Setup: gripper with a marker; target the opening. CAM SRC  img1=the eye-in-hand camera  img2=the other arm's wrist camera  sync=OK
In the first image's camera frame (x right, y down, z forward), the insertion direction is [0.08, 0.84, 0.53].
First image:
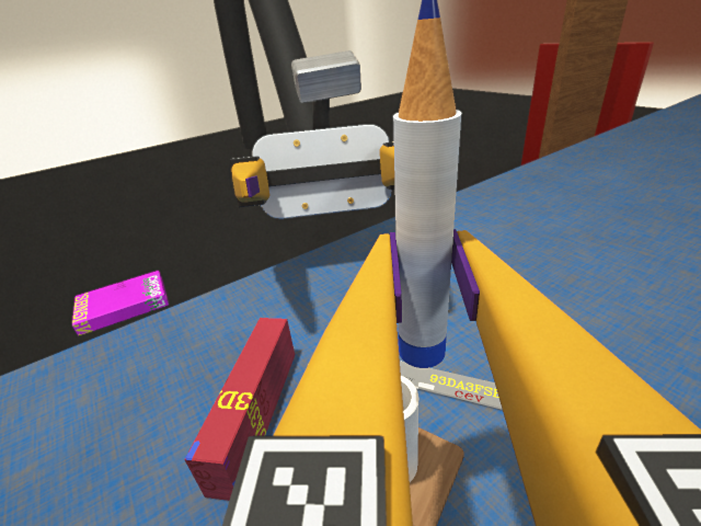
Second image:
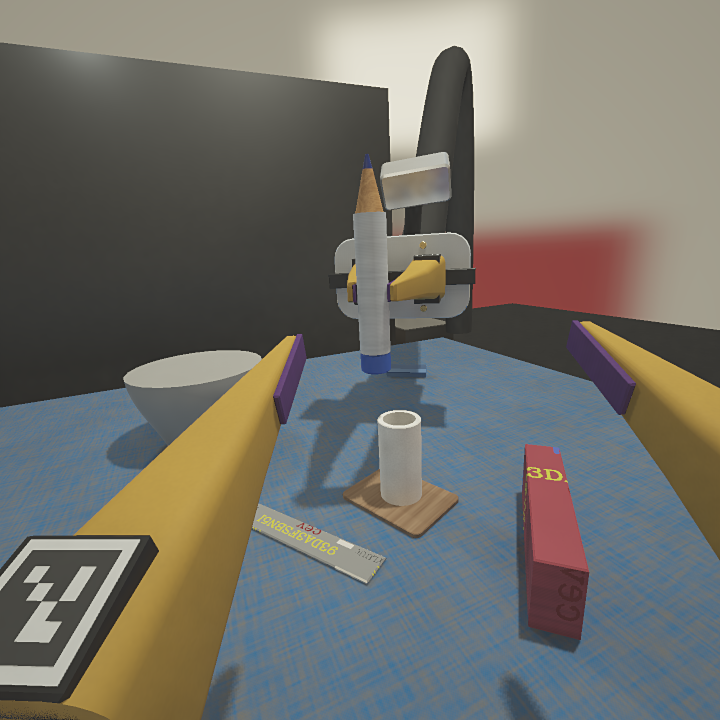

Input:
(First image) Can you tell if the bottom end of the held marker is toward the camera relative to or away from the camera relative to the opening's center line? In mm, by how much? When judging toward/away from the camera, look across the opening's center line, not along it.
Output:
2.2 mm toward
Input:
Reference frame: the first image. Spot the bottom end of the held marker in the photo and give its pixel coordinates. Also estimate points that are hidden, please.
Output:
(421, 352)
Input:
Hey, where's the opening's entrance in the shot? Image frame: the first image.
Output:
(388, 395)
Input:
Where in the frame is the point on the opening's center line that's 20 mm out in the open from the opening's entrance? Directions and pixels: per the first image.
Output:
(387, 359)
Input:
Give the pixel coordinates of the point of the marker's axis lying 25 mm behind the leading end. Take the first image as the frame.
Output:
(422, 295)
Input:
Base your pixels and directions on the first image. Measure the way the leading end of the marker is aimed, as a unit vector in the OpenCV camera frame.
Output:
[0.08, 0.84, 0.53]
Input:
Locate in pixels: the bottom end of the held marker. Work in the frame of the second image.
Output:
(376, 370)
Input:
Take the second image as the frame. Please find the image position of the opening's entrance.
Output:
(399, 418)
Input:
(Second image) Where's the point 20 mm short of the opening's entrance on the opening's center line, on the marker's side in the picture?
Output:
(398, 383)
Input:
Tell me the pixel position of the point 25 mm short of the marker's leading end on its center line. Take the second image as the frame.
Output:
(374, 324)
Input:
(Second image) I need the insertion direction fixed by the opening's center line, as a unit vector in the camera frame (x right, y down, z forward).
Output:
[0.05, 0.96, 0.27]
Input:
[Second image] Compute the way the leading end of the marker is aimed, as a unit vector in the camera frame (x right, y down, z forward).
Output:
[0.05, 0.96, 0.27]
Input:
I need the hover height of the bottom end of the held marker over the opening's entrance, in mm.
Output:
26.2
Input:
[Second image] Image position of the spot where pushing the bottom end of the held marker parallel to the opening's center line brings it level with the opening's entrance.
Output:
(378, 415)
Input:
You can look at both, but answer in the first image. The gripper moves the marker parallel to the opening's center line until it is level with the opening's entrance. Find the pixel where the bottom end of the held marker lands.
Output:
(420, 401)
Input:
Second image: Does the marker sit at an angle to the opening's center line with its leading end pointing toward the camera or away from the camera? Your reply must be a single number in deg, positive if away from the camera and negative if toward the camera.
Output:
0.0
